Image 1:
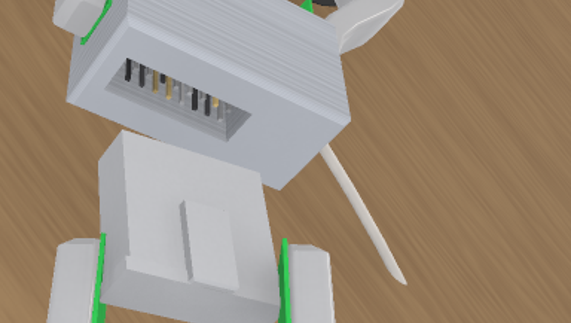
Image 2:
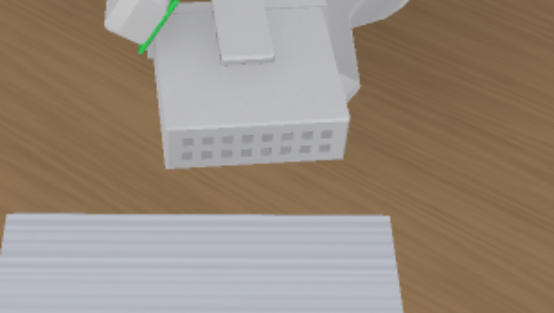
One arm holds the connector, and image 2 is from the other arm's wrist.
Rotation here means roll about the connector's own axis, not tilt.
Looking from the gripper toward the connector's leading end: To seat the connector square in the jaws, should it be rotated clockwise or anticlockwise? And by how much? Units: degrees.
anticlockwise, 30°

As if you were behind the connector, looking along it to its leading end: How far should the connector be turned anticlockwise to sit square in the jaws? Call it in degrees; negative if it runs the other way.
30
